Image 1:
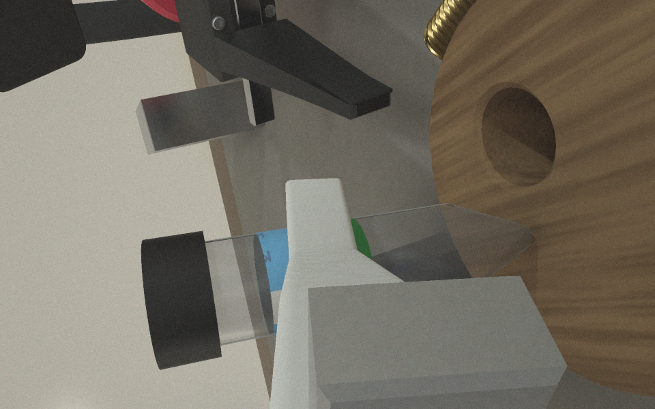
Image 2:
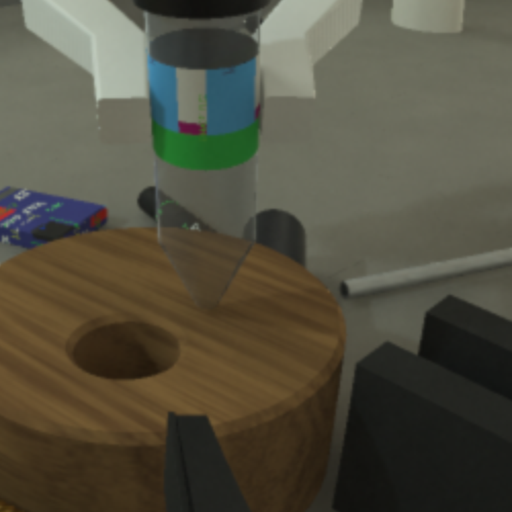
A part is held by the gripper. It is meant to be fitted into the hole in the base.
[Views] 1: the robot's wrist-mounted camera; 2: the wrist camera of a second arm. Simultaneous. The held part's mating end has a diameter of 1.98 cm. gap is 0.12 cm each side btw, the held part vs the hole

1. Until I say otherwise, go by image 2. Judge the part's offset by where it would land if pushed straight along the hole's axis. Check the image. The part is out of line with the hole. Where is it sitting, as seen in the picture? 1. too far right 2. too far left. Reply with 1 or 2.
1

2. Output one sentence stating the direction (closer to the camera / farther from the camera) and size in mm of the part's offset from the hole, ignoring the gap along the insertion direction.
The part is 13 mm farther from the camera.

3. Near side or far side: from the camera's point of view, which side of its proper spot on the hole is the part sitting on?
Far side

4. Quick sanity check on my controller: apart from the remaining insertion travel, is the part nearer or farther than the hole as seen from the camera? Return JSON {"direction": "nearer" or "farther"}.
{"direction": "farther"}

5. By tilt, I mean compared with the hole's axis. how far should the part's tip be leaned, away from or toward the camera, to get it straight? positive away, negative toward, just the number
-10°

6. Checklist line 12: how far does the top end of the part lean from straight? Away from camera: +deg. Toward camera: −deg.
-10°
